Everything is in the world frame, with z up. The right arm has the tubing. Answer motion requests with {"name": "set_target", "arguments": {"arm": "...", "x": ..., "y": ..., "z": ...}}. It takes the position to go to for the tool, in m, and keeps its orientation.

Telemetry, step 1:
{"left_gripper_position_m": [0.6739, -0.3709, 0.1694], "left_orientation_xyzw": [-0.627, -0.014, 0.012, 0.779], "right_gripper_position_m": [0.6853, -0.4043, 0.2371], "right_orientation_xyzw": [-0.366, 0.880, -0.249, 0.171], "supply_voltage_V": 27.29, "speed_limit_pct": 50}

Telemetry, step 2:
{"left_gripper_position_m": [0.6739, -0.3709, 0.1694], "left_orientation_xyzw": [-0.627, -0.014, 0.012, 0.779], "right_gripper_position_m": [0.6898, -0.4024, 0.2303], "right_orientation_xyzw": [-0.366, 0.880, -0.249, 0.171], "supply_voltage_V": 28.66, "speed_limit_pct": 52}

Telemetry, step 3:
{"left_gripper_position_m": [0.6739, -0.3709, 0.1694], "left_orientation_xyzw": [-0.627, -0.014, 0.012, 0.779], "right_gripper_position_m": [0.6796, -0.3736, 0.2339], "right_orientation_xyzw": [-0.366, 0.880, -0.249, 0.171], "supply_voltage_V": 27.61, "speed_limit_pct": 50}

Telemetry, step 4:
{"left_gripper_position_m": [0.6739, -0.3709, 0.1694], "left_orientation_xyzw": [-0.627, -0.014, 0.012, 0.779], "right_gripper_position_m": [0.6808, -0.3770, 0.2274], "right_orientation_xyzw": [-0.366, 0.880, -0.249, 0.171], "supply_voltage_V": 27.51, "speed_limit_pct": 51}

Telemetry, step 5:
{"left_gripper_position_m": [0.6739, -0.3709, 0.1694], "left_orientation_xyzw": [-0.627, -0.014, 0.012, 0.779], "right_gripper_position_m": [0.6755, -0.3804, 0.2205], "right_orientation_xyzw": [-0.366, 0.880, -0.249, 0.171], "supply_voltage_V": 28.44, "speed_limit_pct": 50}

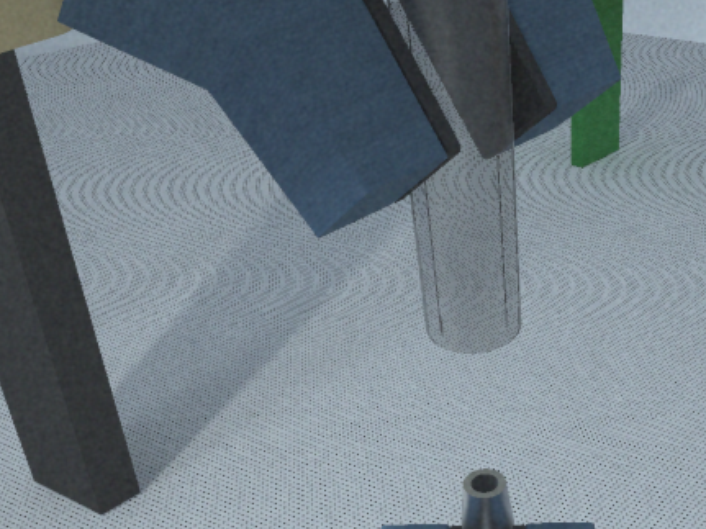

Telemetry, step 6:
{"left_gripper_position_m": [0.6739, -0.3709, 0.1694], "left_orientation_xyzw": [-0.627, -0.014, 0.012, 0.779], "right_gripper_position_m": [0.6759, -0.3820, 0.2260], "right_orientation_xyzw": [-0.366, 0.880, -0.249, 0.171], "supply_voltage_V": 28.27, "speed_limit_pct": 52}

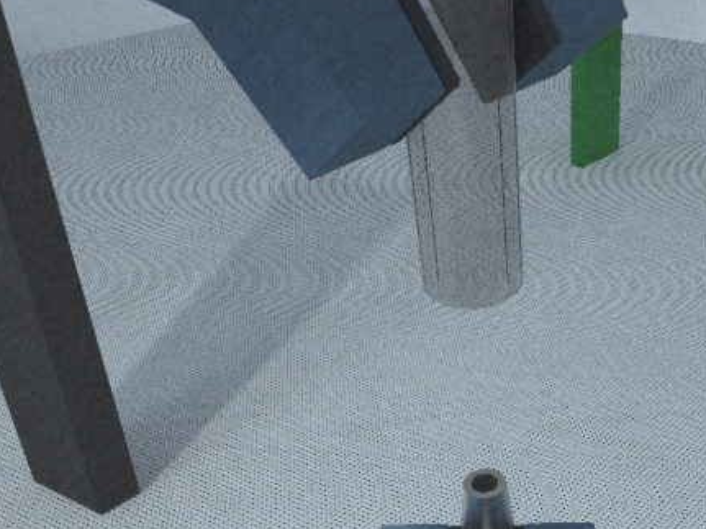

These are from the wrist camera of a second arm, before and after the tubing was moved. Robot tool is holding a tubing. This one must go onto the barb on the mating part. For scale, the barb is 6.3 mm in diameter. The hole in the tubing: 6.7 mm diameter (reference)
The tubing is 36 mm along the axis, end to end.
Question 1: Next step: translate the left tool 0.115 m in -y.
{"name": "set_target", "arguments": {"arm": "left", "x": 0.6739, "y": -0.4859, "z": 0.1694}}
